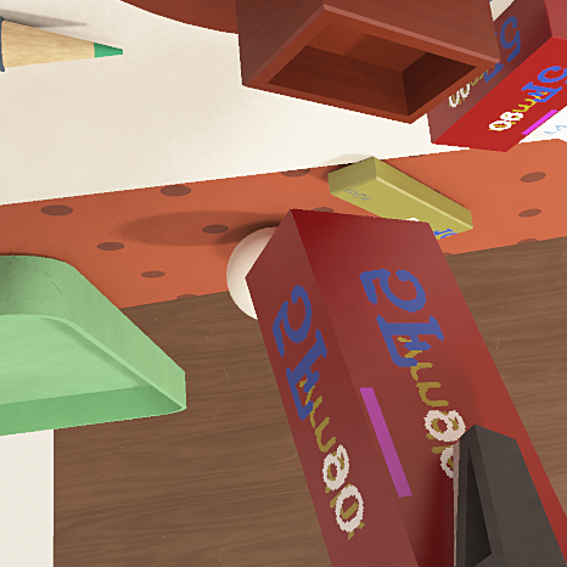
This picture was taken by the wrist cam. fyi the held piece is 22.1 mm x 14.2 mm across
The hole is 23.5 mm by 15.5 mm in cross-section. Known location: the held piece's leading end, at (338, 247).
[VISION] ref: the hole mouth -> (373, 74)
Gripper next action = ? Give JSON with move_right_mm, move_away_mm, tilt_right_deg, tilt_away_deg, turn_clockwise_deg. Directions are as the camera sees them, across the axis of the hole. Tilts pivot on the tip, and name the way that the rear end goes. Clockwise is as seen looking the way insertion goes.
{"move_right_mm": 7.6, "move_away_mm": -11.0, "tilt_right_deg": -13, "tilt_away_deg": 15, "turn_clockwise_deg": 1}
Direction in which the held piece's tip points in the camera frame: [-0.36, -0.77, 0.53]
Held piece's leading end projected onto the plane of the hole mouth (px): (324, 118)
